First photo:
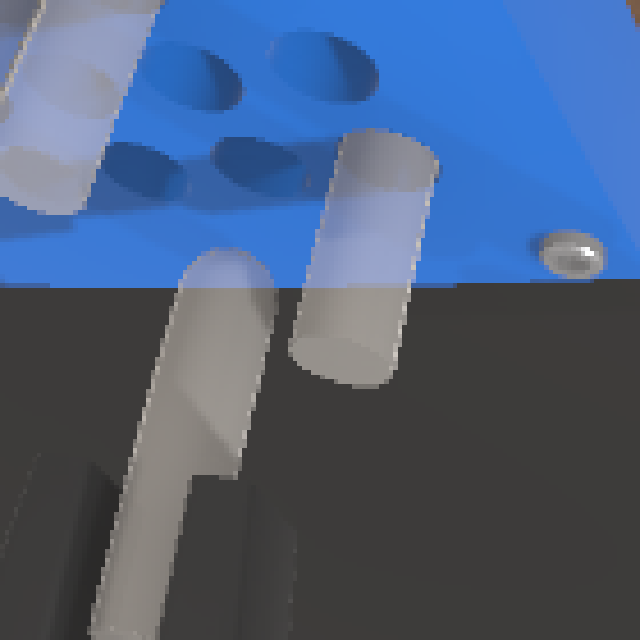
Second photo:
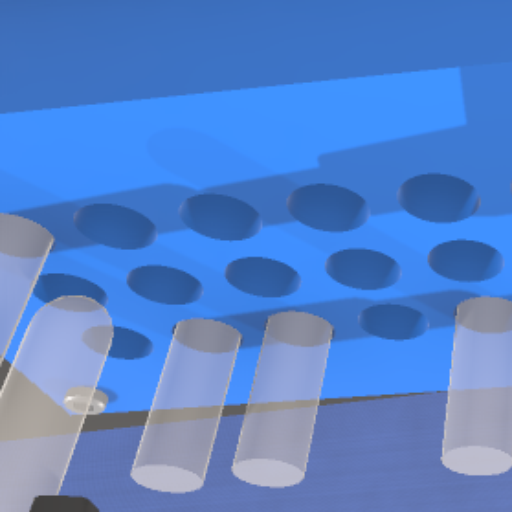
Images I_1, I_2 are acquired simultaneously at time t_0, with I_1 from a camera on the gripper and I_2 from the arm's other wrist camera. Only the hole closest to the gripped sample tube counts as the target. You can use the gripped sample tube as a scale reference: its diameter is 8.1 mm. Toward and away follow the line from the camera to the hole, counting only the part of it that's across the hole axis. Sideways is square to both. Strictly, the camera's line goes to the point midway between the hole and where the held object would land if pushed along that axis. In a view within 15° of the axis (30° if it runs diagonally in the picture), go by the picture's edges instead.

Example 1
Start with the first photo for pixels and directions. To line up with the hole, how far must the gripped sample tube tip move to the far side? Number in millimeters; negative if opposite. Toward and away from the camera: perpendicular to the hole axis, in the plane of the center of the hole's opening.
0.8
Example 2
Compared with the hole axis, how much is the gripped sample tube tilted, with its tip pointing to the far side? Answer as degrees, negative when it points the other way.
0.0
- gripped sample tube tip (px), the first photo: (239, 256)
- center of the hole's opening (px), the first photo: (260, 167)
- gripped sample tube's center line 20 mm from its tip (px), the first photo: (180, 483)
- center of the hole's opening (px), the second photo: (116, 227)
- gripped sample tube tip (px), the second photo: (83, 301)
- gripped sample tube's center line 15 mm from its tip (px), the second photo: (29, 440)
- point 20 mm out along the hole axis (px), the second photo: (50, 397)
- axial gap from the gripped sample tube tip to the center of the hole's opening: 9.0 mm
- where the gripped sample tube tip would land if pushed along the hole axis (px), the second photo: (110, 229)
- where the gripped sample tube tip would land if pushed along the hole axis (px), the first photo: (266, 164)
